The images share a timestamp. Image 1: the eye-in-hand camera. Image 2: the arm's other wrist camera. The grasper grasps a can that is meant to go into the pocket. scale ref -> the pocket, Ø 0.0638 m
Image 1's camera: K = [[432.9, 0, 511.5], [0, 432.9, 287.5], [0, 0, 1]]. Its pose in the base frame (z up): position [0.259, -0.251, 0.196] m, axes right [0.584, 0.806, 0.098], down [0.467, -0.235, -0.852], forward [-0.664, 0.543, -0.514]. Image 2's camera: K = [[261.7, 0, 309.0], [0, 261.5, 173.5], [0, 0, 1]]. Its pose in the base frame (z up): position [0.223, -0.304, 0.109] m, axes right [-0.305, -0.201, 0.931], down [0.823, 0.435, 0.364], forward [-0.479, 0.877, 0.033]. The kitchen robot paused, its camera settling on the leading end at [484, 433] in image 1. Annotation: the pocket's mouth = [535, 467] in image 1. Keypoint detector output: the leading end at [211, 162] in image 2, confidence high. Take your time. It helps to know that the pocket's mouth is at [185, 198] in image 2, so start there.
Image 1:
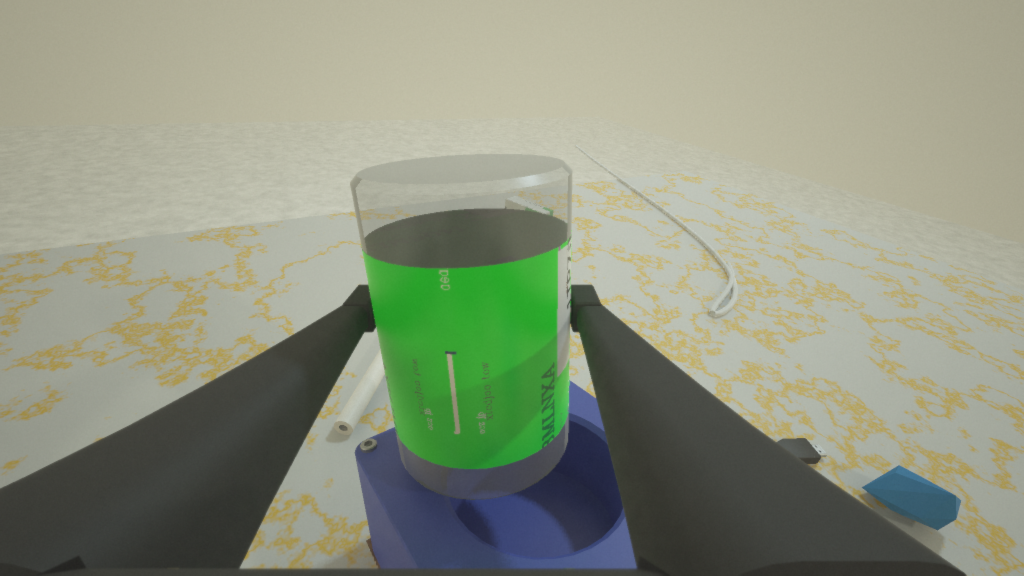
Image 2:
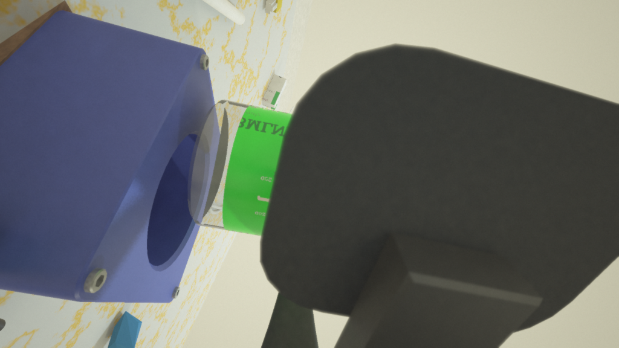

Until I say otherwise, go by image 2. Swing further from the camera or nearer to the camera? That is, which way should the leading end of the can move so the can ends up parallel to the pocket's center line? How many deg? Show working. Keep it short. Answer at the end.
If it were straight, the can would be seen about 76° from end-on
It's seen about 75° from end-on
Its back end leans 76 - 75 = 1° nearer to the camera, so its leading end points further from the camera
Answer: 1° nearer
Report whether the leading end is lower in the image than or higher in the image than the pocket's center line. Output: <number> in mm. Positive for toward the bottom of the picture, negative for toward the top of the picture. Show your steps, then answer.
Leading end at [211, 162], pocket at [185, 198]
Gap along the axis ≈ 8.5 mm
Pushed straight in, it lands at [194, 158]
Its miss has a component of 41.6 px toward the top of the picture
Scale that way ≈ 2.07 px/mm
Offset = 41.6 / 2.07 = 20.1 mm
Answer: -20.1
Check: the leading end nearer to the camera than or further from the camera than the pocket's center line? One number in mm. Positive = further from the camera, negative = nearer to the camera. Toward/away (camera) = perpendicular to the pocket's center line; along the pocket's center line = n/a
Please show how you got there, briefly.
Image 2: leading end at [211, 162], pocket at [185, 198]
Image 1: leading end at [484, 433], pocket at [535, 467]
Let g be the gap along the axis, d the offset away from image 2's camera, and s the offset downward in image 2
s ≈ -20.1 mm
In image 2 it looks 6.7 mm out along the axis: 0.96 g + 0.29 d + 0.02 s = 6.7
In image 1 it looks -19.2 mm across the axis (right is positive): 0.47 d + 0.88 s = -19.2
Solving: g = 8.4 mm, d = -3.2 mm
Answer: -3.2
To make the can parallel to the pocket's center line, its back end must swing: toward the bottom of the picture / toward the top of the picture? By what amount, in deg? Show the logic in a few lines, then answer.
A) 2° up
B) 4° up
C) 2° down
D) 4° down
Leading end at [211, 162]
20 mm back along its center line: [252, 169]
If it were straight, that would be at [252, 171]
The difference has a component of 1.3 px toward the top of the picture
At about 2.0 px/mm, that's 1.3 / 2.0 = 0.6 mm
Its back end leans asin(0.6 / 20) = 2° that way, so its leading end points toward the bottom of the picture
Answer: C
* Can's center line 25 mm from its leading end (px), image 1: [480, 376]
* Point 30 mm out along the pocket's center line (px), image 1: [537, 399]
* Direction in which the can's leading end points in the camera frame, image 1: [0.04, 0.92, 0.40]
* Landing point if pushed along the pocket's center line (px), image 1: [485, 451]
